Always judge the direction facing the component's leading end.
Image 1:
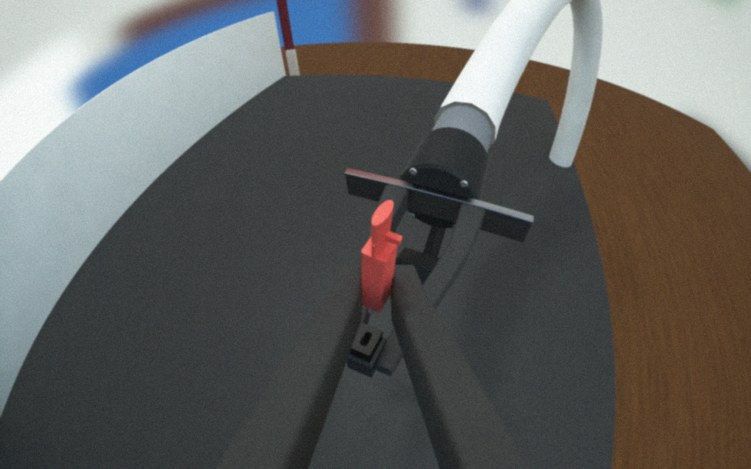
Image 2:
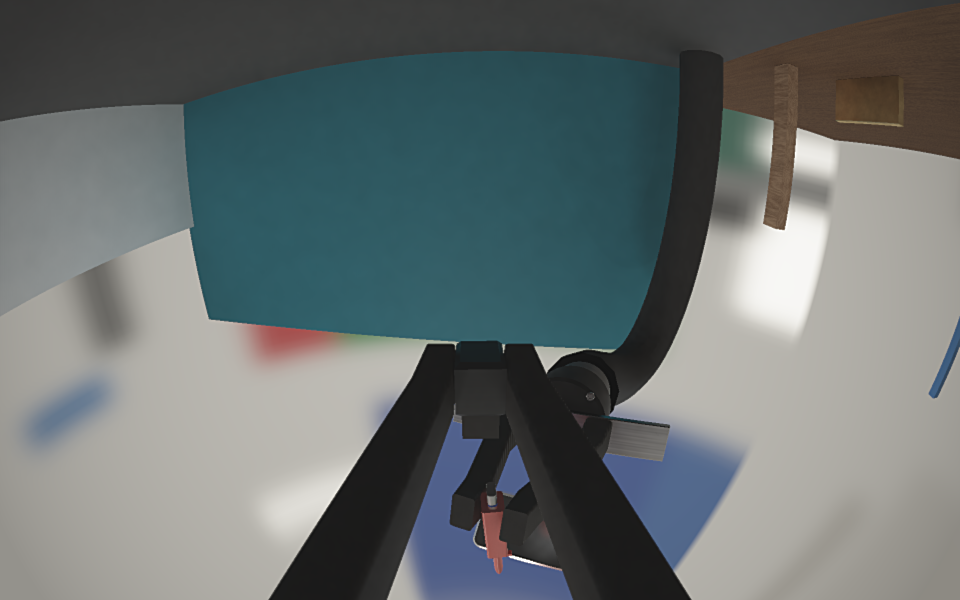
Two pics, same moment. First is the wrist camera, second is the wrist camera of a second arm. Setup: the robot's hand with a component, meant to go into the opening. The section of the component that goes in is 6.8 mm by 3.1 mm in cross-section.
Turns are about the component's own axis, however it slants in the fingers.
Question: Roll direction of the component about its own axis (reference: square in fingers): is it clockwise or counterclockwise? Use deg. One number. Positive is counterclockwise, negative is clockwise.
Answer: 26
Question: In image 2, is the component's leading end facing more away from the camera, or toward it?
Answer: toward
